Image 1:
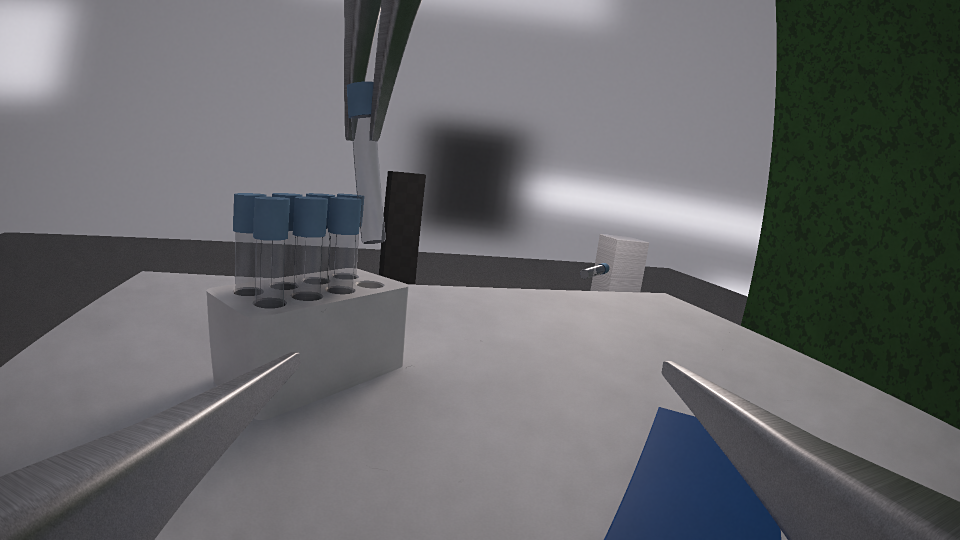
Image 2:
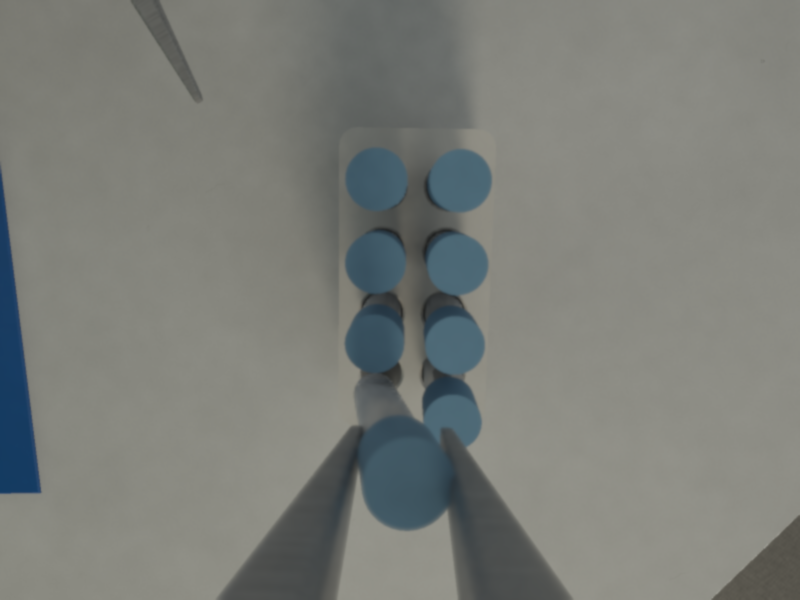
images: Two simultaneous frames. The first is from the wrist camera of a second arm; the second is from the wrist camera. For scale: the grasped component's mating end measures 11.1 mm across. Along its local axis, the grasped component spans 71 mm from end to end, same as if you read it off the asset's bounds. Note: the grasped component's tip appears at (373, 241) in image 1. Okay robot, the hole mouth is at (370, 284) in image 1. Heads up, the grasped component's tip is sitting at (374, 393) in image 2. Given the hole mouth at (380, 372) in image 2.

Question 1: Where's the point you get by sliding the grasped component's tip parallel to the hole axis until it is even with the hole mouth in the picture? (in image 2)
(378, 372)
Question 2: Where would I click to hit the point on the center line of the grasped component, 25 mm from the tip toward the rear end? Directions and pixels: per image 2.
(382, 414)
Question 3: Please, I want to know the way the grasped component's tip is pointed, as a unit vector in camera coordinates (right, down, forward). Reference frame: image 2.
[-0.11, -0.02, 0.99]
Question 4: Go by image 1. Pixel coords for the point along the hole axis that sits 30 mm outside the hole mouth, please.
(374, 220)
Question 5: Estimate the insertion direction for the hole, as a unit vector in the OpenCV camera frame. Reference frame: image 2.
[0.01, -0.16, 0.99]
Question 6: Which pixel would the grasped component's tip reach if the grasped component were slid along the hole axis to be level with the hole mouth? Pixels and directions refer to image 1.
(371, 284)
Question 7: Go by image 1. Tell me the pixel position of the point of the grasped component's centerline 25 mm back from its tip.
(368, 186)
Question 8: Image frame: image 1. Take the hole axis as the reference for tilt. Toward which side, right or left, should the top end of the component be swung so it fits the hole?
right
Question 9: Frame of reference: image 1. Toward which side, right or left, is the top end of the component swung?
left
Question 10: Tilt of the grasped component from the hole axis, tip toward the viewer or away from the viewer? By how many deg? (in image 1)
Away, 1°
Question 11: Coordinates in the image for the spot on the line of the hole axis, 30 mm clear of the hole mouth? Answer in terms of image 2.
(375, 407)
